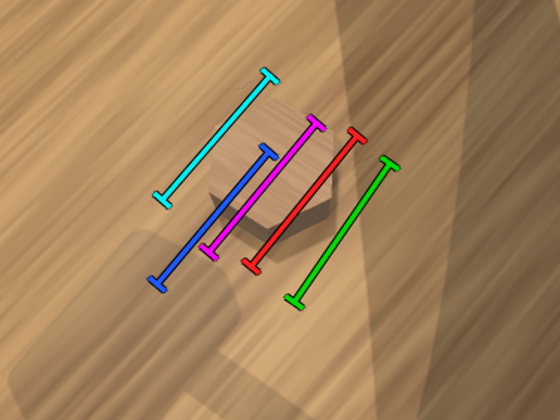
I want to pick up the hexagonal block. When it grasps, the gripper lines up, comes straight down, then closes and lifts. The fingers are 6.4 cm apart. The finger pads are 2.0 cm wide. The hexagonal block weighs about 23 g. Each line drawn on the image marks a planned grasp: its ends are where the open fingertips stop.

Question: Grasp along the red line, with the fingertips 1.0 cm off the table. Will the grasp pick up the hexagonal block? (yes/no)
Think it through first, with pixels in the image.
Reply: Open fingertips: [251, 266] and [357, 135]
Way in: clear.
The fingers overlap it by 1.4 cm from their tips.
Width at the pads: 4.2 cm
Once gripped, the pads press on it head-on.
Weight: about 23 g
Center of mass: [273, 174], 1.5 cm horizontally from the middle of where it's gripped
The pads can hold that.
Answer: yes
